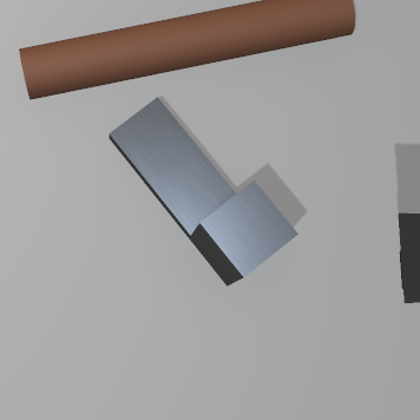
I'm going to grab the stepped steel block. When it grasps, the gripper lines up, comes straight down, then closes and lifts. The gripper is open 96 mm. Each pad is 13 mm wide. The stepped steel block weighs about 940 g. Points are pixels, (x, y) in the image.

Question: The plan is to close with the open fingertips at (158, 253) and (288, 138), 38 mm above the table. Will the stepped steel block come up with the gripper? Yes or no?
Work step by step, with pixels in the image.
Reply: Way in: clear.
The fingers overlap it by 29 mm from their tips.
Width at the pads: 35 mm
Once gripped, the pads press on it head-on.
Weight: about 940 g
Center of mass: (219, 215), 2 mm horizontally from the middle of where it's gripped
The pads can hold that.
Answer: Yes
